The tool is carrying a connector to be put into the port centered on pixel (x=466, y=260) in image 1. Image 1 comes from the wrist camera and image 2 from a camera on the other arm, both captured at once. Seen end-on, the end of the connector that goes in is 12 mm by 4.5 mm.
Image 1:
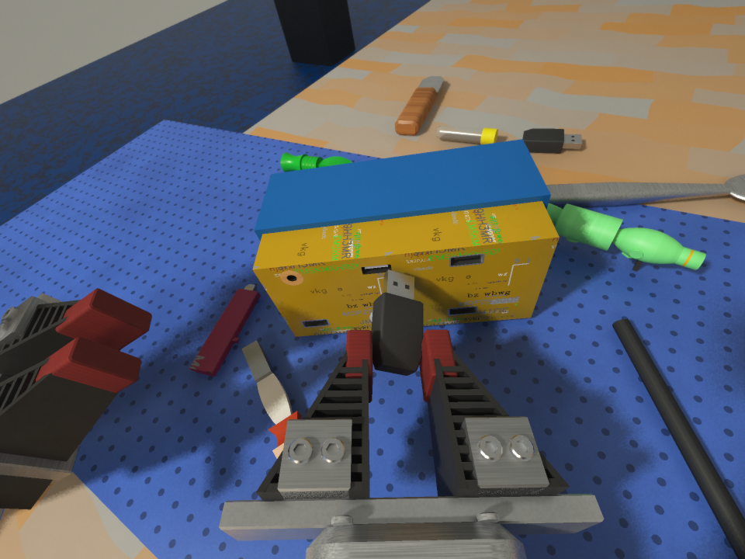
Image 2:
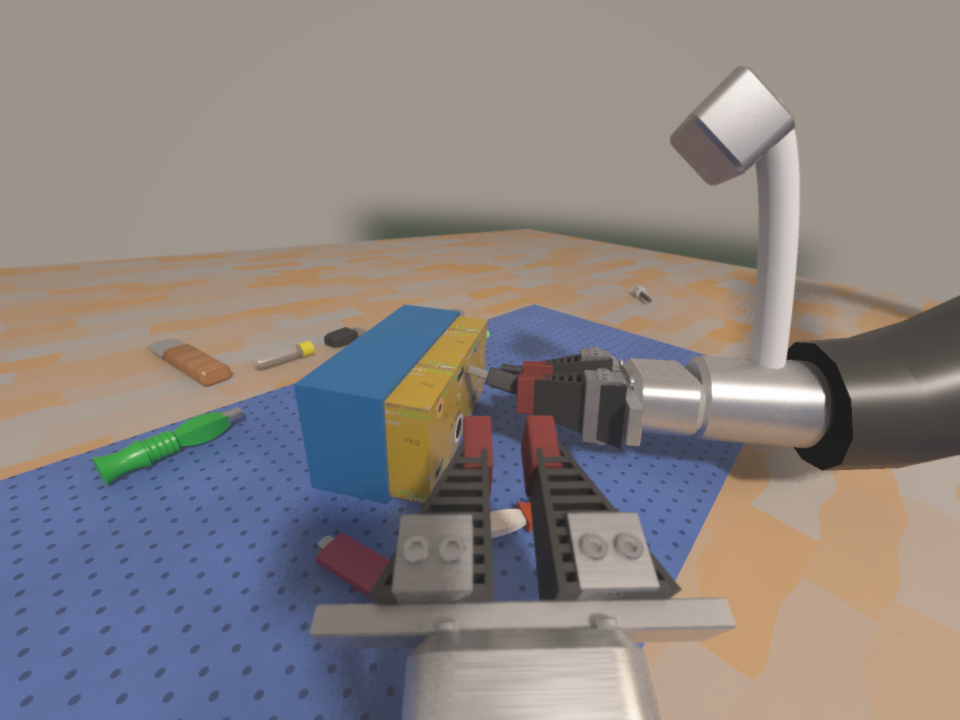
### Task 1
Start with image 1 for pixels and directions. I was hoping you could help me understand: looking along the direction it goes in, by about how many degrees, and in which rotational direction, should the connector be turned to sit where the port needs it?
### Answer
33° counterclockwise
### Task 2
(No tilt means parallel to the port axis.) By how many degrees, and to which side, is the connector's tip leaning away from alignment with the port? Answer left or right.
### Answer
6 degrees, right
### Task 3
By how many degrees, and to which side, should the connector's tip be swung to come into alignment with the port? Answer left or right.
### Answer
6 degrees, left
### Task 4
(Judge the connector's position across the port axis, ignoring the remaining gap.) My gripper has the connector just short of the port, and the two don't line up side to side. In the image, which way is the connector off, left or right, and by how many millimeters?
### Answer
Left, 27 mm
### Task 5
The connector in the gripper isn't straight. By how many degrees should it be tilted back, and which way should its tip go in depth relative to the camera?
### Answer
8°, tip away from the camera
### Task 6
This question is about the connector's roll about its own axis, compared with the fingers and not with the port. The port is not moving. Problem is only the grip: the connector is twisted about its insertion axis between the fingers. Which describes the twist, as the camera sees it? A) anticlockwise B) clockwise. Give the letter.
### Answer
B
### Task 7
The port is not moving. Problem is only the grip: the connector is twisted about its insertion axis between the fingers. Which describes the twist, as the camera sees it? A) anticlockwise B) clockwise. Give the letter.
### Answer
B
